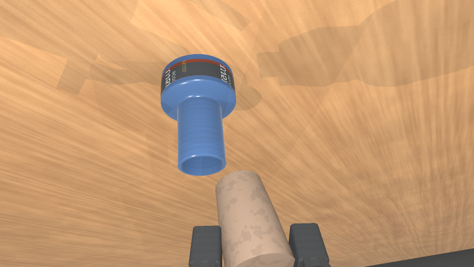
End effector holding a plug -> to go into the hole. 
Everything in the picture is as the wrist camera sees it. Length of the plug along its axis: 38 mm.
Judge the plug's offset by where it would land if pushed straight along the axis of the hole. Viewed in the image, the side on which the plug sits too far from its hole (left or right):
Right
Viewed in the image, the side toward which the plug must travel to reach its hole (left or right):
Left
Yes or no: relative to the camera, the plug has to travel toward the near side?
No
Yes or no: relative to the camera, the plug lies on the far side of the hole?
No
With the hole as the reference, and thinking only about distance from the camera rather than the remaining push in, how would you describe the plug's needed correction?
Further from the camera
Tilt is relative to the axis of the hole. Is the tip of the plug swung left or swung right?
It's swung left.
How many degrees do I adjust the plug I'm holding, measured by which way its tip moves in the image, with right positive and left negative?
6°
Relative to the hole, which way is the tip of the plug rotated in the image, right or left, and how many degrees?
Left, 6 degrees
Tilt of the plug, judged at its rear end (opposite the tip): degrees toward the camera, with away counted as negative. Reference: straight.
17°
